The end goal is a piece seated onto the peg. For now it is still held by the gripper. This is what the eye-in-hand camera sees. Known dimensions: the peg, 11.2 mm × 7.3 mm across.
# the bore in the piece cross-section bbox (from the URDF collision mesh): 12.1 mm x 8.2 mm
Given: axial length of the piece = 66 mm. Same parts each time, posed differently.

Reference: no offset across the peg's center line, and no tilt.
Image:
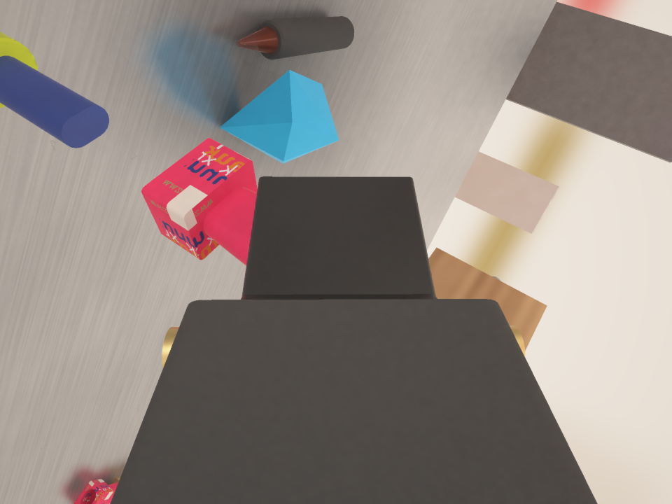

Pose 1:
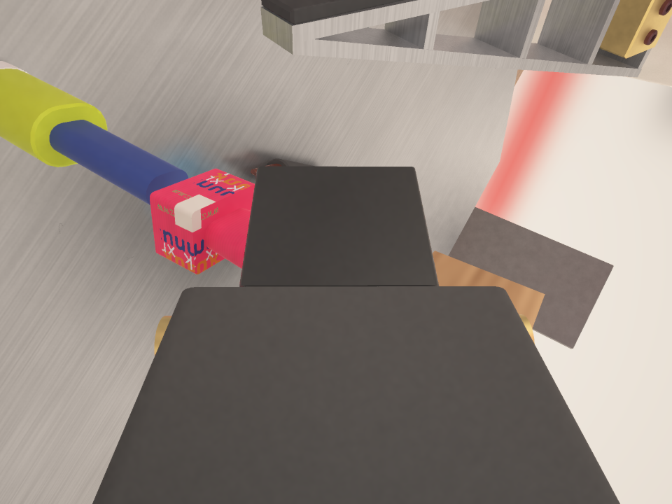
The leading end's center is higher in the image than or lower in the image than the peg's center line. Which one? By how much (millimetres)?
lower, 2 mm

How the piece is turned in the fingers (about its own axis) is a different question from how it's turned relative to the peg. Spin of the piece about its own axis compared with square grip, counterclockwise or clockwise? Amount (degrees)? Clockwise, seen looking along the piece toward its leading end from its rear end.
clockwise, 21°

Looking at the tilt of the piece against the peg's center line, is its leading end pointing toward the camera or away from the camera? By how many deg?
away, 3°

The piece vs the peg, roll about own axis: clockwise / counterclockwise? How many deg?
counterclockwise, 2°

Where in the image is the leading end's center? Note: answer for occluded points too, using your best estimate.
(187, 209)

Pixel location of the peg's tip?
(168, 188)

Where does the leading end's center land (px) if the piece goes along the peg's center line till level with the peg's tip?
(156, 192)

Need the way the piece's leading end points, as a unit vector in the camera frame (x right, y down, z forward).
[-0.84, -0.37, 0.39]

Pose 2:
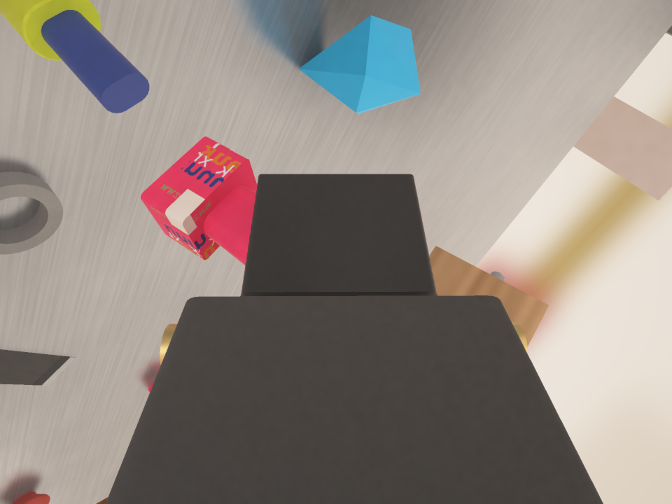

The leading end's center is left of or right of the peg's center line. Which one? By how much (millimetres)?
left, 4 mm

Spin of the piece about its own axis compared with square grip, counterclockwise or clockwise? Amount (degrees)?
counterclockwise, 7°

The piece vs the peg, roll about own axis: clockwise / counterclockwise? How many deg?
clockwise, 4°

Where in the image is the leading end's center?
(185, 186)

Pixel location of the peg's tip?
(126, 93)

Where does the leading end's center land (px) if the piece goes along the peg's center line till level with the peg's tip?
(109, 103)

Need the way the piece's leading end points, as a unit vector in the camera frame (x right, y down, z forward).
[-0.82, -0.47, 0.33]

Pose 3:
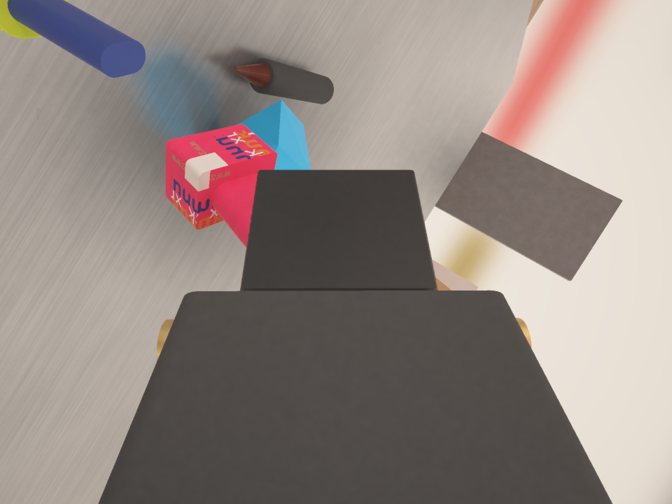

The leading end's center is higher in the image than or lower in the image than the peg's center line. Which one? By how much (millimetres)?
lower, 9 mm

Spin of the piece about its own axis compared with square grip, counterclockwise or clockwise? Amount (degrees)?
clockwise, 17°

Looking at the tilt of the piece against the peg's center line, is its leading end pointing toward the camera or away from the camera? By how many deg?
away, 7°

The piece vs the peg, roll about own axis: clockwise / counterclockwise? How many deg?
clockwise, 1°

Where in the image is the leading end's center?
(204, 159)

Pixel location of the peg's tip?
(124, 59)

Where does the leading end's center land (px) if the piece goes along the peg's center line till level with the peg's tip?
(101, 94)

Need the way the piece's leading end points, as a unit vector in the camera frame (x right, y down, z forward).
[-0.68, -0.62, 0.38]

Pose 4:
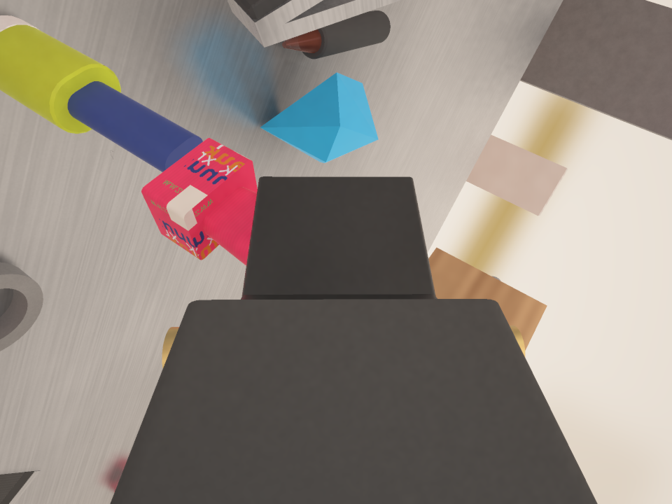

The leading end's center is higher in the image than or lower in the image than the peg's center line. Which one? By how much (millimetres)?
lower, 5 mm

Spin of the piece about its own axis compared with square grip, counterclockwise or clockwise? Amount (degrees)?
0°

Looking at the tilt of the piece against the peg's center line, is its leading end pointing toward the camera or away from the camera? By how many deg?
away, 1°

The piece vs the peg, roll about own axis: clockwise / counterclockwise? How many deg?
clockwise, 2°

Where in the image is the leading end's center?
(185, 186)

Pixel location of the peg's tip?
(185, 157)

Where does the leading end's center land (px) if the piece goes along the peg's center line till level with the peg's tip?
(147, 163)

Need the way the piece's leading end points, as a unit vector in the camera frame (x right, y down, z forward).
[-0.82, -0.47, 0.33]

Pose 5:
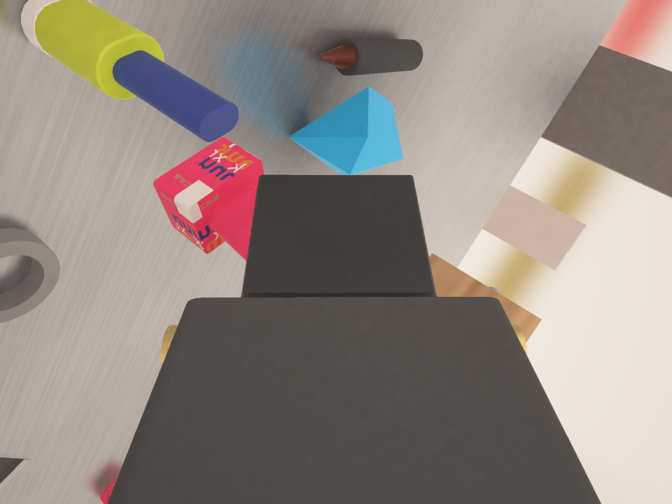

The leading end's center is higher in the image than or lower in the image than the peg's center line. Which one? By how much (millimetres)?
lower, 13 mm

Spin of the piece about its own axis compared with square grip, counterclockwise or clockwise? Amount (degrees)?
0°

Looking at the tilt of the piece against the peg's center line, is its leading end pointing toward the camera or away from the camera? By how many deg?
away, 3°

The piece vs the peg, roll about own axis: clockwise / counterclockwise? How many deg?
counterclockwise, 3°

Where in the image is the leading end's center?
(198, 182)

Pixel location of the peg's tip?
(219, 122)

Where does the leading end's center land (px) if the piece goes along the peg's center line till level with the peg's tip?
(166, 159)

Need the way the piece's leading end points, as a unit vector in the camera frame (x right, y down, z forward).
[-0.75, -0.51, 0.42]

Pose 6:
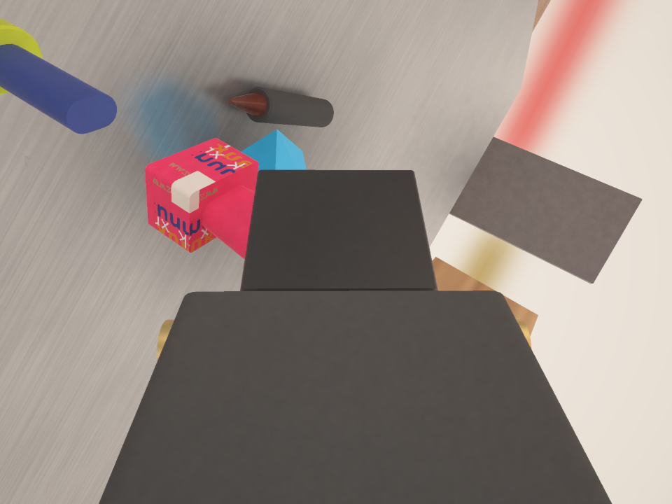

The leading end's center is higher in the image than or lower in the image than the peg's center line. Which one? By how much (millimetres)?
lower, 2 mm

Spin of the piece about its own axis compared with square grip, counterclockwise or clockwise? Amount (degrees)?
clockwise, 17°

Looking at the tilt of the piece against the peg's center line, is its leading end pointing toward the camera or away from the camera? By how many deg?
toward, 2°

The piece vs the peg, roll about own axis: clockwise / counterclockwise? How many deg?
clockwise, 2°

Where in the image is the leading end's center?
(182, 179)

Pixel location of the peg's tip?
(92, 114)

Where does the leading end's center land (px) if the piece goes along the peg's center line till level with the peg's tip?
(92, 125)

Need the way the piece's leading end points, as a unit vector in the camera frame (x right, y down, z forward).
[-0.82, -0.50, 0.29]

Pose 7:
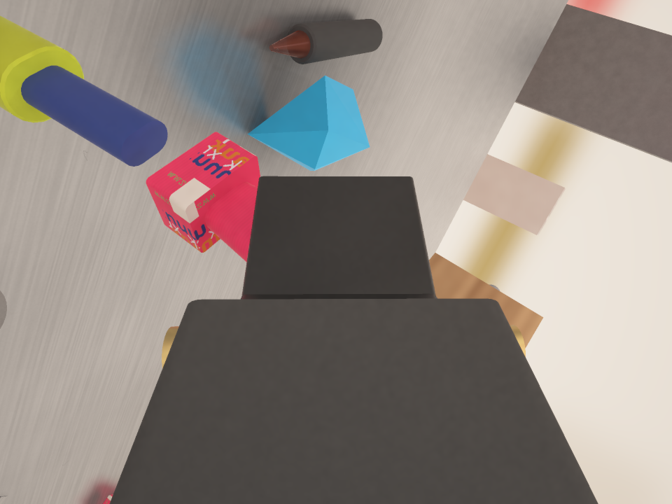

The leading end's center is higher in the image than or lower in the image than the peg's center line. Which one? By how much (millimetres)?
lower, 2 mm

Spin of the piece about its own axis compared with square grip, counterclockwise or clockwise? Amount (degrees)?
0°

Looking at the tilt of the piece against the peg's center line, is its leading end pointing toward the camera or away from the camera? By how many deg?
away, 1°

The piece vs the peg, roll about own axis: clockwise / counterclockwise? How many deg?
0°

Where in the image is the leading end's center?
(190, 178)

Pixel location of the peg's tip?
(145, 143)

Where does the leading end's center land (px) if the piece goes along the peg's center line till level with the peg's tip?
(149, 154)

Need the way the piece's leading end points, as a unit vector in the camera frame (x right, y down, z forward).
[-0.78, -0.52, 0.35]
